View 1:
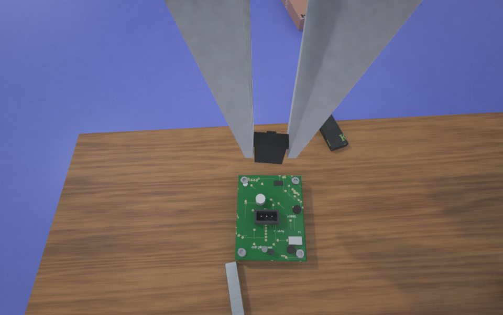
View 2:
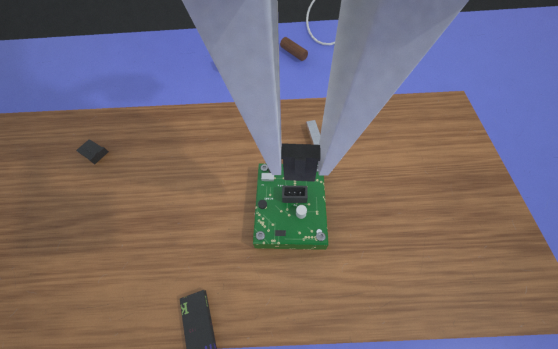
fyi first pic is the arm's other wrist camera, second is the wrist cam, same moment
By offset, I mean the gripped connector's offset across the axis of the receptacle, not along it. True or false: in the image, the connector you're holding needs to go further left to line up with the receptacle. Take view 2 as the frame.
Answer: True

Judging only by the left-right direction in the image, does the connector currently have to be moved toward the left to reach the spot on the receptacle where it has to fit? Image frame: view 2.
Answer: Yes

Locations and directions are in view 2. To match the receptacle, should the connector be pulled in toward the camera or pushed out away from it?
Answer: Pushed out

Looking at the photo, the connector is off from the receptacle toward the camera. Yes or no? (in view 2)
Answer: Yes
